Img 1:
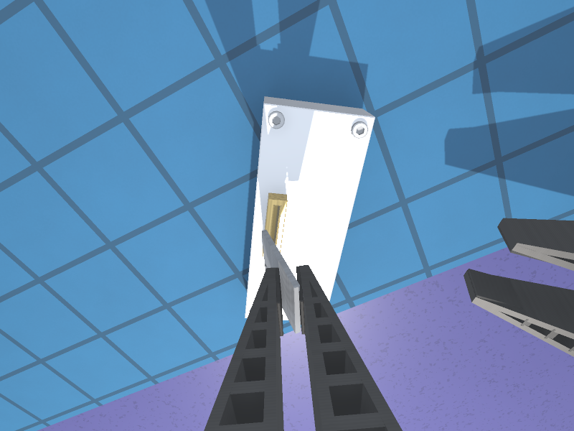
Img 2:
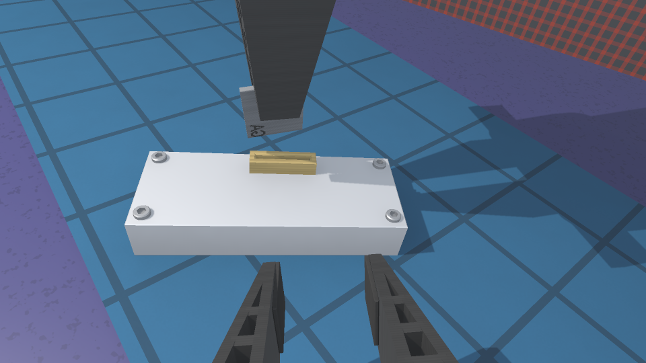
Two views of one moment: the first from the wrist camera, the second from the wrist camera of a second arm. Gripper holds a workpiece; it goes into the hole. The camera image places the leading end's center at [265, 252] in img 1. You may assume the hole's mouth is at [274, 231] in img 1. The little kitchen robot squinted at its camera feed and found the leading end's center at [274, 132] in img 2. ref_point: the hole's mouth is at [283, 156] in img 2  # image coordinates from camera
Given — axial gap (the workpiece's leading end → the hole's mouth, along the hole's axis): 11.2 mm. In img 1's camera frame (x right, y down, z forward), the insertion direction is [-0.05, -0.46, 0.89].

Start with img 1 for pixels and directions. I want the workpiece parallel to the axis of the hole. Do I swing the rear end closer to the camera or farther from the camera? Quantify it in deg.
6° closer
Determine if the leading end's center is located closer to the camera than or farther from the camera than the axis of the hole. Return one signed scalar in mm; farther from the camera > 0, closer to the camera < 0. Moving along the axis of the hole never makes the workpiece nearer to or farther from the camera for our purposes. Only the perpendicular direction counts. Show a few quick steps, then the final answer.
Img 1: leading end at [265, 252], hole at [274, 231]
Img 2: leading end at [274, 132], hole at [283, 156]
Let g be the gap along the axis, d the offset away from img 1's camera, and s the offset to the right in img 1
s ≈ -3.6 mm
In img 1 it looks 8.9 mm out along the axis: 0.52 g + 0.86 d + 0.02 s = 8.9
In img 2 it looks 10.5 mm out along the axis: 0.76 g - 0.09 d - 0.64 s = 10.5
Solving: g = 11.2 mm, d = 3.7 mm
Answer: 3.7
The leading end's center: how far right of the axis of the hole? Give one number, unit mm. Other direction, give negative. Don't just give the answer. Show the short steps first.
Leading end at [265, 252], hole at [274, 231]
Gap along the axis ≈ 11.2 mm
Pushed straight in, it lands at [266, 238]
Its miss has a component of 8.1 px left
Scale that way ≈ 2.26 px/mm
Offset = 8.1 / 2.26 = 3.6 mm
Answer: -3.6
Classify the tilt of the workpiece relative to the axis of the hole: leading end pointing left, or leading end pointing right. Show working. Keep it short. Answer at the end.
Leading end at [265, 252]
30 mm back along its center line: [295, 307]
If it were straight, that would be at [264, 305]
The difference has a component of 30.9 px right
At about 2.99 px/mm, that's 30.9 / 2.99 = 10.3 mm
Its rear end leans asin(10.3 / 30) = 20° that way, so its leading end points left
Answer: Left
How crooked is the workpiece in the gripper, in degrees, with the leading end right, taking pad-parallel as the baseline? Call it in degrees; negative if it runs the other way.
-20
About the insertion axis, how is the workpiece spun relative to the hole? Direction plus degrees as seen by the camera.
CCW 11°
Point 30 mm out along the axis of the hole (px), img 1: [275, 274]
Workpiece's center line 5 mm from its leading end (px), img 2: [274, 125]
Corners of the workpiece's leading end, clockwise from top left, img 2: [247, 134], [301, 125], [302, 129], [247, 138]
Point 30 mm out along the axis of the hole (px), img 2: [286, 99]
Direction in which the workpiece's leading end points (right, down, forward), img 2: [-0.07, 0.43, 0.90]
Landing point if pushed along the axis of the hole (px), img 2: [274, 151]
